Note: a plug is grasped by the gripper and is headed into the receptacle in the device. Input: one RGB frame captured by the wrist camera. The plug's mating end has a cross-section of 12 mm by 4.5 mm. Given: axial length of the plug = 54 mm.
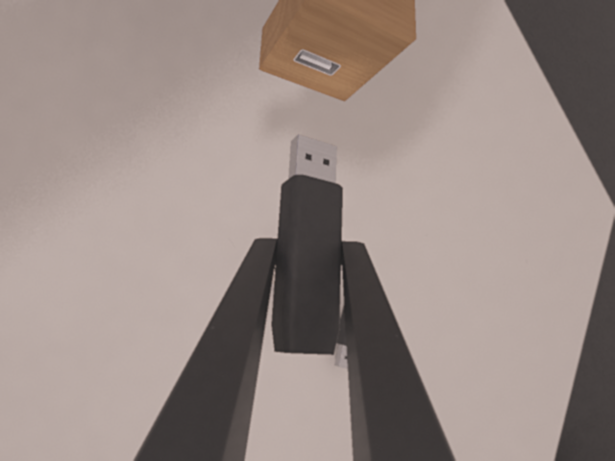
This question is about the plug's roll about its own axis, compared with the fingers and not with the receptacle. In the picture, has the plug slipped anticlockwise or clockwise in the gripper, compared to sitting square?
clockwise
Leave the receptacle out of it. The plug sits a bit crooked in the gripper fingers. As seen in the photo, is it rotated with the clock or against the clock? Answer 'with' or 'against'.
with
